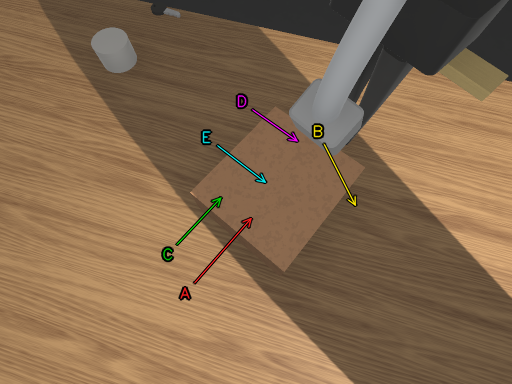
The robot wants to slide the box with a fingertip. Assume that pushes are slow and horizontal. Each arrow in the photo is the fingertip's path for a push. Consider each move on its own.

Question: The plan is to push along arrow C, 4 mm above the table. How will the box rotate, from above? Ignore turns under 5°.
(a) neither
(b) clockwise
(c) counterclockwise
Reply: b

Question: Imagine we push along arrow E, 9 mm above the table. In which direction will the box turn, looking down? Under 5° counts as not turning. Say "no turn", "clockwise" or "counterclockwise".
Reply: no turn
